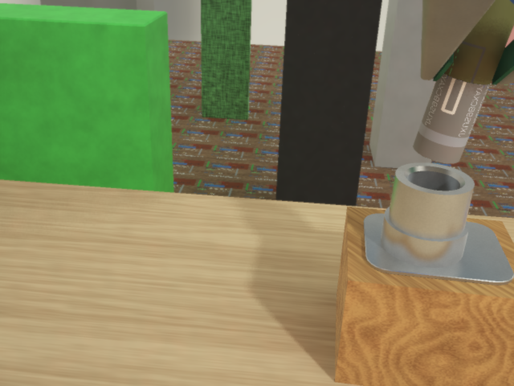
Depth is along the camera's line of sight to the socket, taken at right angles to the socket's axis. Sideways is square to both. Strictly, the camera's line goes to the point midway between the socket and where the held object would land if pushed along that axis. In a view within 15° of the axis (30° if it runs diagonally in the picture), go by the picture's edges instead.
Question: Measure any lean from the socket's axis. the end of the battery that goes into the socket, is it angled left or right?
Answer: left
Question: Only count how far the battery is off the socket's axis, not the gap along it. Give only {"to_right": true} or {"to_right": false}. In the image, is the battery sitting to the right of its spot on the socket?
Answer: {"to_right": false}
